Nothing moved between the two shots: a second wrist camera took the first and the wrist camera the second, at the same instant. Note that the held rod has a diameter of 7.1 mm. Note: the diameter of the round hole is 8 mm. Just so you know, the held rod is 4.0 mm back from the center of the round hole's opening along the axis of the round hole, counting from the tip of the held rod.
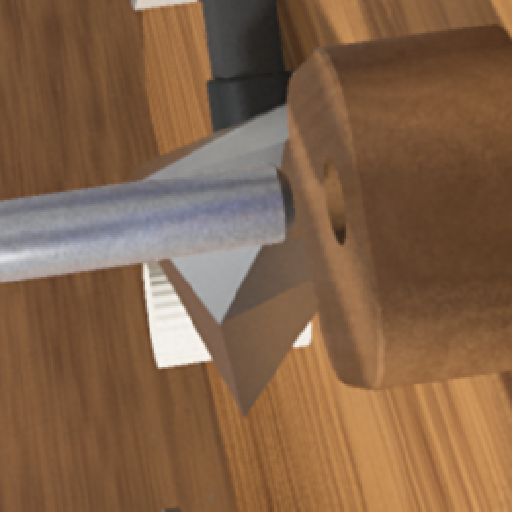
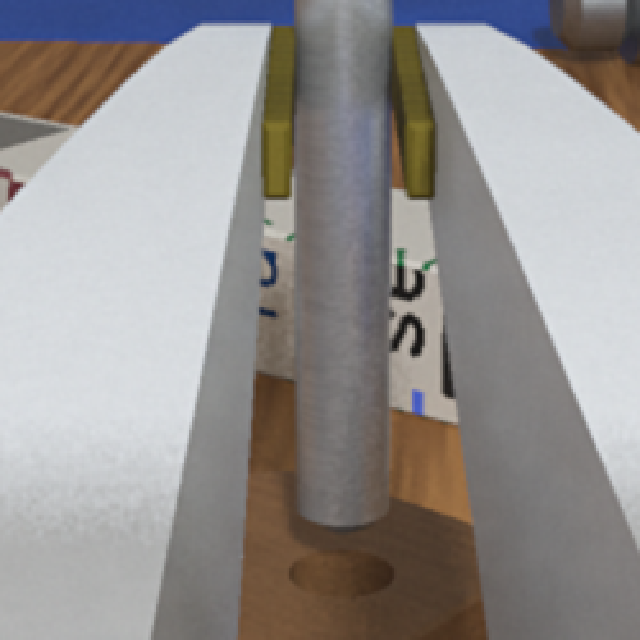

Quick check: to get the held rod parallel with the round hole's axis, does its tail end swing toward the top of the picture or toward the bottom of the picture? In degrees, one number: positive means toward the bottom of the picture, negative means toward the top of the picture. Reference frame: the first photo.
0.0
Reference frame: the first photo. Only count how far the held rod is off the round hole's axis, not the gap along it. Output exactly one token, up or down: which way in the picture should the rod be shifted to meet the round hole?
down
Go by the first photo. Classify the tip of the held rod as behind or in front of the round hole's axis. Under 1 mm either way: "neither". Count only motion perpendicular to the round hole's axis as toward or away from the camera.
neither
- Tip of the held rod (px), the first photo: (289, 200)
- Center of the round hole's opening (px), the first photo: (334, 201)
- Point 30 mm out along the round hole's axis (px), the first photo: (2, 248)
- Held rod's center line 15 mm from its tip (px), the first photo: (124, 224)
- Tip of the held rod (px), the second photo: (342, 519)
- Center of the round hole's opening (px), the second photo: (341, 573)
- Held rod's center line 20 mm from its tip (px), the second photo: (343, 266)
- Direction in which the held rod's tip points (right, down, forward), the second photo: [0.00, 0.98, 0.19]
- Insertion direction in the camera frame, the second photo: [0.00, 0.98, 0.19]
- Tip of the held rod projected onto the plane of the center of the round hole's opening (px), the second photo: (342, 568)
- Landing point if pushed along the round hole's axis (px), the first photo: (332, 194)
